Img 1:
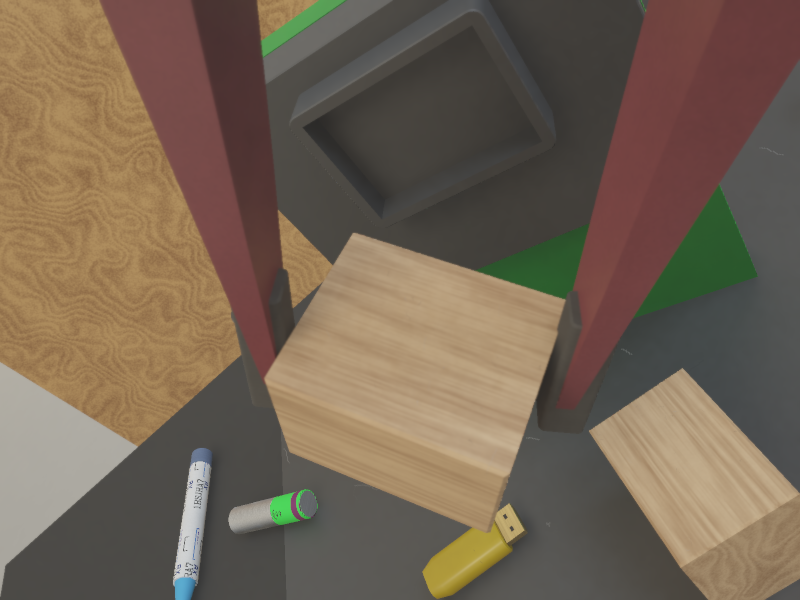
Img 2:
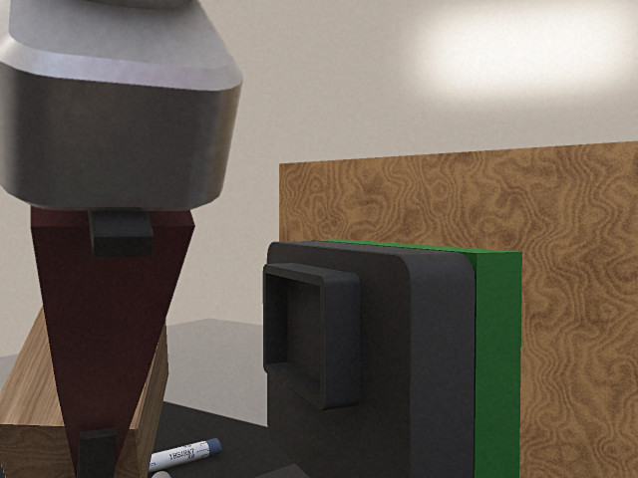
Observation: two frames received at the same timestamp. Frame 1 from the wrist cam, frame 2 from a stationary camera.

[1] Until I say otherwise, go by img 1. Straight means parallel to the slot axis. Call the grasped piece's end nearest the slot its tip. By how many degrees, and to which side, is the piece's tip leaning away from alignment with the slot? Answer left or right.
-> 18 degrees, right

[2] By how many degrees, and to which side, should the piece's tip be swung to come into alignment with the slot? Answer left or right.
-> 18 degrees, left

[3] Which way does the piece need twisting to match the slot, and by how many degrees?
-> Counterclockwise, 36°

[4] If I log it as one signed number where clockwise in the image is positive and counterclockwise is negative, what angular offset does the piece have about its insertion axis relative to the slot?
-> 36°

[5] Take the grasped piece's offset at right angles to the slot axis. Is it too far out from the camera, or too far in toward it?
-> Too far out from the camera, 17.1 mm.

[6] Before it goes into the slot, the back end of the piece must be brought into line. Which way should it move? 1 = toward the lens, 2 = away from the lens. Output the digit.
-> 1

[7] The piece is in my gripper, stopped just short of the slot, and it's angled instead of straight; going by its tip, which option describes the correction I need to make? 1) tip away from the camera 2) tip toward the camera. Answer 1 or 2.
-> 1

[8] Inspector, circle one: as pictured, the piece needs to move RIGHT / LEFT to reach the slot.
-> Left

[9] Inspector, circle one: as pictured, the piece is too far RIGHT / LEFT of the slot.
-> Right
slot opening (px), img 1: [421, 134]
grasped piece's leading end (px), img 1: [453, 308]
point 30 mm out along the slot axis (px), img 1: [414, 197]
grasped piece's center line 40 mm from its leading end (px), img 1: [392, 441]
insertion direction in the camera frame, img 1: [0.08, -0.72, 0.69]
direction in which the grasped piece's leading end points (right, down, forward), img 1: [0.39, -0.75, 0.54]
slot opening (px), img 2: [289, 329]
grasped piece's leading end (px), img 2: [155, 397]
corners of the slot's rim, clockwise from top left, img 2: [265, 272], [320, 285], [319, 399], [265, 364]
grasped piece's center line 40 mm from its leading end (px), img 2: [41, 392]
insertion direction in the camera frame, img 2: [0.91, -0.01, 0.42]
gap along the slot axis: 52.8 mm
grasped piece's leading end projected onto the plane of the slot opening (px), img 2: [289, 381]
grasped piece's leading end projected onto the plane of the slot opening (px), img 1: [458, 184]
